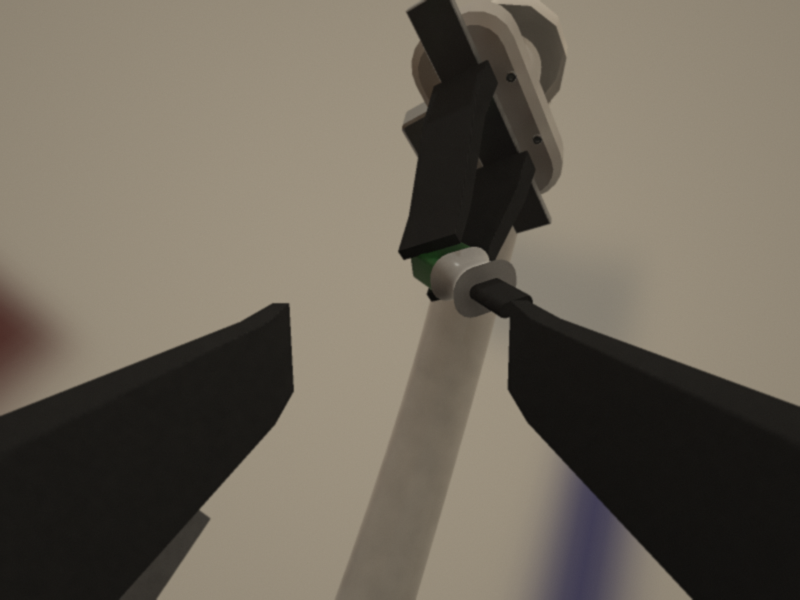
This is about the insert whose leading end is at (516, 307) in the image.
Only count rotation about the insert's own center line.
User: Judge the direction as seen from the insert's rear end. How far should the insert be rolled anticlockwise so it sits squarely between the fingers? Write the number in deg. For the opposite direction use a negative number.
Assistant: -24
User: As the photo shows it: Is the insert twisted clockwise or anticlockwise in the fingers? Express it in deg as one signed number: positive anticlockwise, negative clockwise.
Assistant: -24
